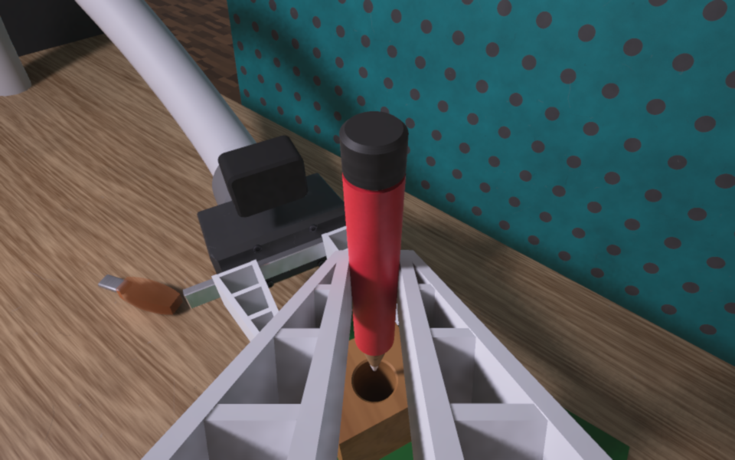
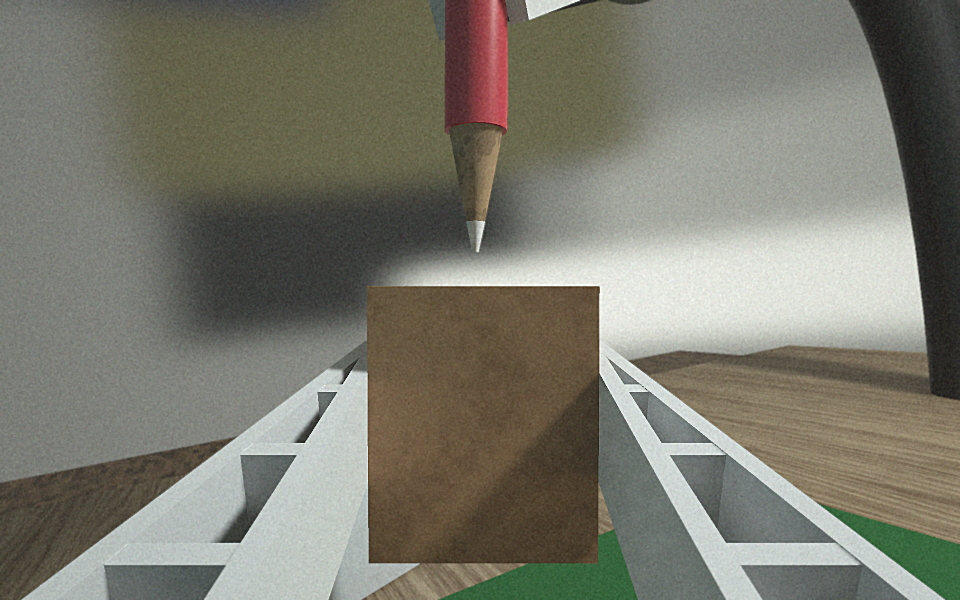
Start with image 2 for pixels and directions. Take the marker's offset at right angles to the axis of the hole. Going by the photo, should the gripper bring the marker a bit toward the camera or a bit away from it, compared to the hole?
A bit away from the camera, 0.9 mm.
